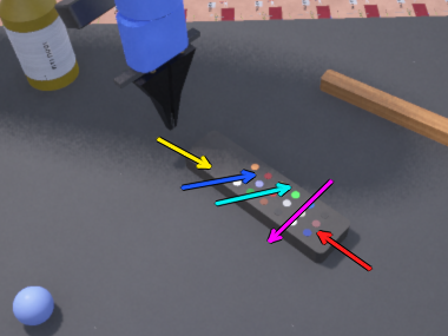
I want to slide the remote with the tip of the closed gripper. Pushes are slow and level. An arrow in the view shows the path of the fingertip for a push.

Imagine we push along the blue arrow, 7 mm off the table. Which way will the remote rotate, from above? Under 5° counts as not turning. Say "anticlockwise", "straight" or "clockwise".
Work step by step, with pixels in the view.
The push goes from (183, 187) to (253, 175).
In the view, it goes mostly right.
The center of mass is at (262, 192).
The push's line passes above the center of mass.
Pushing right, above the center of mass, turns it clockwise.
Answer: clockwise
